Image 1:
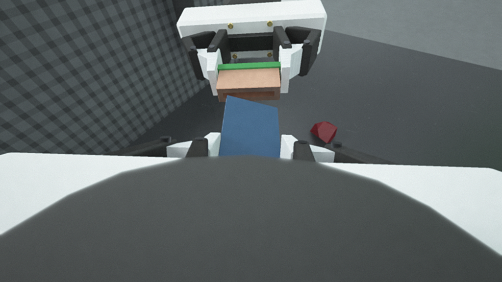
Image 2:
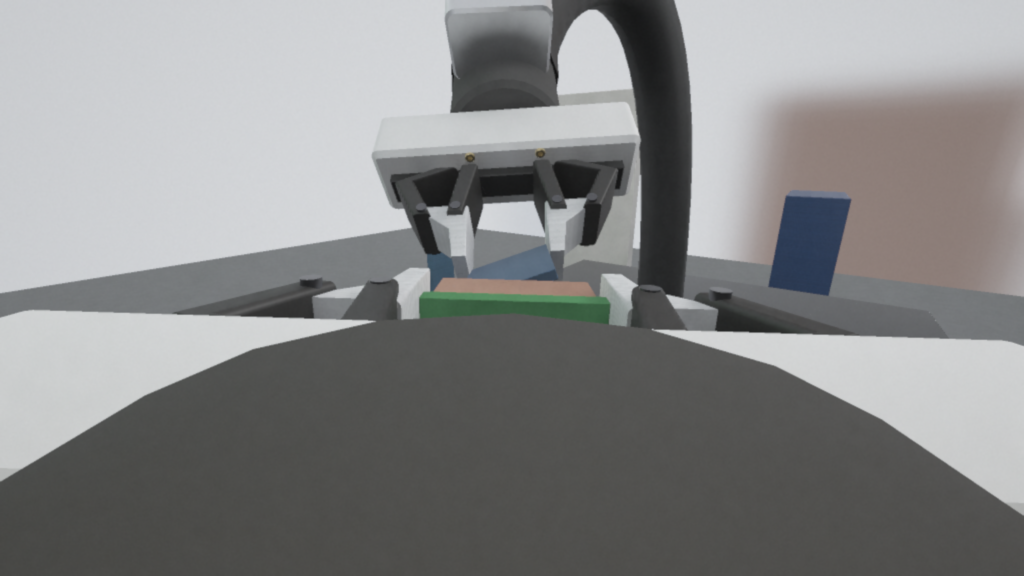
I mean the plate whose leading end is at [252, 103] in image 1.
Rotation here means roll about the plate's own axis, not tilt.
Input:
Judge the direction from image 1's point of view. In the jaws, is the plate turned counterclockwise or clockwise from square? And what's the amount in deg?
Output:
16° clockwise

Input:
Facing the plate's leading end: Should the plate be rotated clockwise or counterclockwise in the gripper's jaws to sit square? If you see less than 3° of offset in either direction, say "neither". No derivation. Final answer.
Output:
clockwise

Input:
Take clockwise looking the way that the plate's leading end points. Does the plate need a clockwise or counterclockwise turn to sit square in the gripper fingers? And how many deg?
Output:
16° counterclockwise
